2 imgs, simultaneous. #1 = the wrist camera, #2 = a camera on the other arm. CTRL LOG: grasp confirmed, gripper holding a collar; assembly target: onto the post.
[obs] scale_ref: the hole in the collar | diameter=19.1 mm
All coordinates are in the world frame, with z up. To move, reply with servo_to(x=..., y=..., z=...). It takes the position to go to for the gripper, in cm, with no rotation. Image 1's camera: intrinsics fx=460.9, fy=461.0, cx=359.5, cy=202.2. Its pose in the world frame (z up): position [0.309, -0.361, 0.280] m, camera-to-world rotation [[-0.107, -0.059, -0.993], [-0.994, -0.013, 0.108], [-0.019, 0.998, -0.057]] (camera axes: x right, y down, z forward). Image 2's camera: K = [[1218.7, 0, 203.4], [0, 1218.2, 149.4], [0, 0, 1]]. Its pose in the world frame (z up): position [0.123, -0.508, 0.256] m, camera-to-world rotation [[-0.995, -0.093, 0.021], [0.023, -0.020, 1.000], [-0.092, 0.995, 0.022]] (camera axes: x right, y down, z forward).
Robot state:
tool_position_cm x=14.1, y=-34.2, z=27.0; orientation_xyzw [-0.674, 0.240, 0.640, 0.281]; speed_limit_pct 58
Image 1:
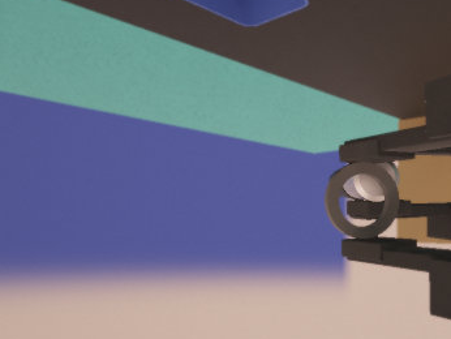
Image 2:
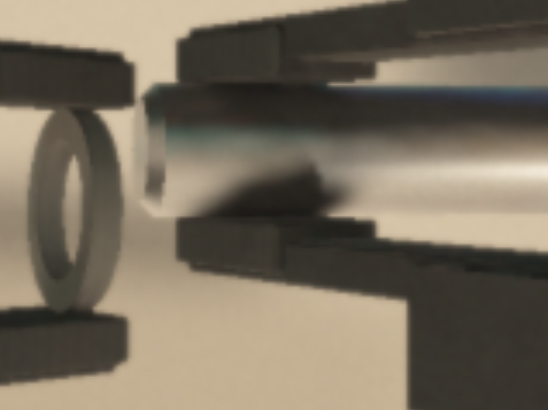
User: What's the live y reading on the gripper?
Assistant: -34.2
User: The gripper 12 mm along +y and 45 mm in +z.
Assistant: servo_to(x=14.1, y=-33.0, z=31.5)
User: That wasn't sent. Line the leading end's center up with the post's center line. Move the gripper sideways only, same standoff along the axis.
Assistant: servo_to(x=14.0, y=-34.9, z=26.2)
